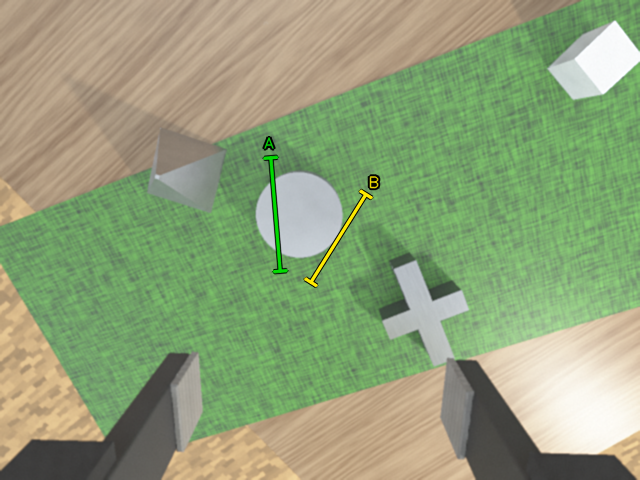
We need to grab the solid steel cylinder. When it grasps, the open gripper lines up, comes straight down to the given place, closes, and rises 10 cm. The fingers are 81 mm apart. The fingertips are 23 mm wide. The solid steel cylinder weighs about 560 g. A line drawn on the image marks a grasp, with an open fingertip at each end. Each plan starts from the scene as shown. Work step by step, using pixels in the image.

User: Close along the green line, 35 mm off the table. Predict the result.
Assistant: Open fingertips: [270, 157] and [280, 271]
Way in: clear.
Between the pads: nothing. They close 12 mm short of it.
Answer: The fingers miss it, and close on air.

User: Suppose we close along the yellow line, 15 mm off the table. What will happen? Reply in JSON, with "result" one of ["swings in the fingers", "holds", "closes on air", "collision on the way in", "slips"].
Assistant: Open fingertips: [310, 282] and [365, 194]
Way in: clear.
The fingers overlap it by 7 mm from their tips.
They meet a corner or a slope.
That's too steep for friction to hold.
Answer: {"result": "slips"}
